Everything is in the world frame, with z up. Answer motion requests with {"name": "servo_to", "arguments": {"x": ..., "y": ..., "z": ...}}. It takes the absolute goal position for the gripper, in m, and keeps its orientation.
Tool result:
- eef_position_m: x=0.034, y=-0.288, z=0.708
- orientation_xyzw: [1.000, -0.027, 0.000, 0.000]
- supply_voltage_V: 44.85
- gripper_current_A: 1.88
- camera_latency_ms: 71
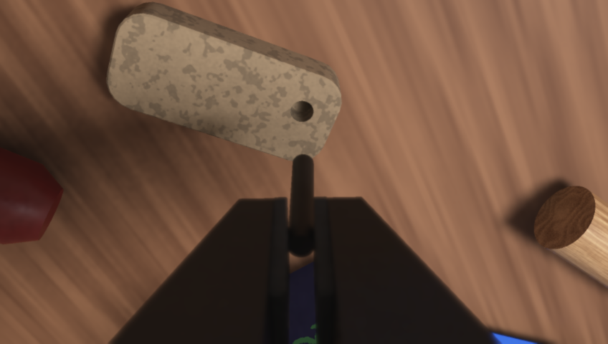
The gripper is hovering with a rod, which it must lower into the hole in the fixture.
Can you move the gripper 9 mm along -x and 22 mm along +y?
{"name": "servo_to", "arguments": {"x": 0.025, "y": -0.266, "z": 0.708}}
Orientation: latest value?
[1.000, -0.027, 0.000, 0.000]
